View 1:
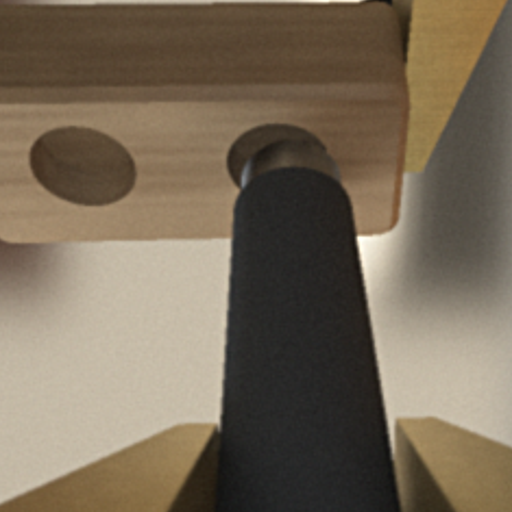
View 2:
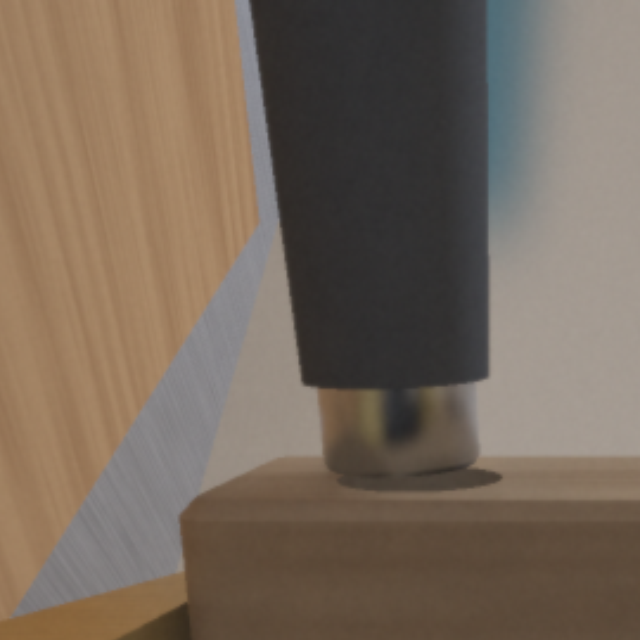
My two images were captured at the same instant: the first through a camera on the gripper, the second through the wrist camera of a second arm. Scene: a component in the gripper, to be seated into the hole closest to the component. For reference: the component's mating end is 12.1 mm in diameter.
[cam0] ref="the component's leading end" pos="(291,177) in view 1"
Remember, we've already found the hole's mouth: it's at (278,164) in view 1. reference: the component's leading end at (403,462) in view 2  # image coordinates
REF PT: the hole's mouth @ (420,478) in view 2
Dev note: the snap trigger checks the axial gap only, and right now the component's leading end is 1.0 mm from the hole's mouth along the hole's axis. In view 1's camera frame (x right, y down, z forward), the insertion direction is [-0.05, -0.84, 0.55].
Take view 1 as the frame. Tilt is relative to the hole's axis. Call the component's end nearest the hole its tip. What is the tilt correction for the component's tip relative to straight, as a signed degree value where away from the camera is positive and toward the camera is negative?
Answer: -3°

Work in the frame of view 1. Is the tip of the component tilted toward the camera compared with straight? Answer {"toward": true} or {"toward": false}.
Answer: {"toward": false}

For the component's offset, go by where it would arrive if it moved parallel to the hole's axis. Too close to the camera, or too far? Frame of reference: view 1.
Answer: Too far.

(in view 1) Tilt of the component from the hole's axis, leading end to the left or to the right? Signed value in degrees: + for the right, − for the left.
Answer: -1
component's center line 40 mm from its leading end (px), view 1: (305,449)
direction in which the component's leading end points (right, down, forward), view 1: [-0.07, -0.81, 0.58]
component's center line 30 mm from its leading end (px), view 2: (372,36)
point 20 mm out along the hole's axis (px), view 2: (410,204)
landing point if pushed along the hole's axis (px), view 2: (403,475)
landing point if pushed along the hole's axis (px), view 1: (291,172)
